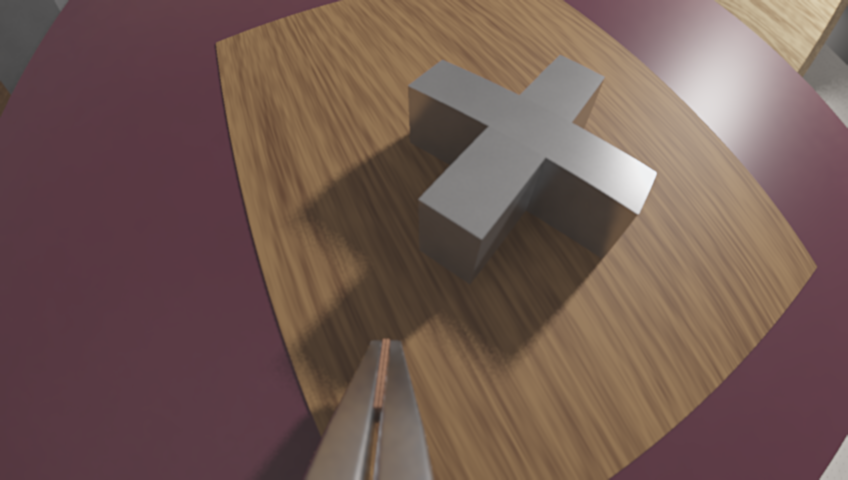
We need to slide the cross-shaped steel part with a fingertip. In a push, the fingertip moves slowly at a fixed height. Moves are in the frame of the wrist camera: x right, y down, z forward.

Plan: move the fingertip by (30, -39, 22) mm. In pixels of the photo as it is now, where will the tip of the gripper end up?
(482, 212)

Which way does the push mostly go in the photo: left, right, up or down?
up

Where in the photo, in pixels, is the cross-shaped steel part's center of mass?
(523, 153)

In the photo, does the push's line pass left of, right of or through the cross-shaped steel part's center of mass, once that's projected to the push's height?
Through it

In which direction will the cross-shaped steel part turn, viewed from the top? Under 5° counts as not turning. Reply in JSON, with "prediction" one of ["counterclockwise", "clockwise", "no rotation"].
{"prediction": "no rotation"}

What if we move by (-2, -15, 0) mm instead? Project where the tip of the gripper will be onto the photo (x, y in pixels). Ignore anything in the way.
(379, 292)

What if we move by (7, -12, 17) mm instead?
(413, 296)

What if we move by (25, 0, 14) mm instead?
(468, 335)

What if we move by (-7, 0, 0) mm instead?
(360, 346)
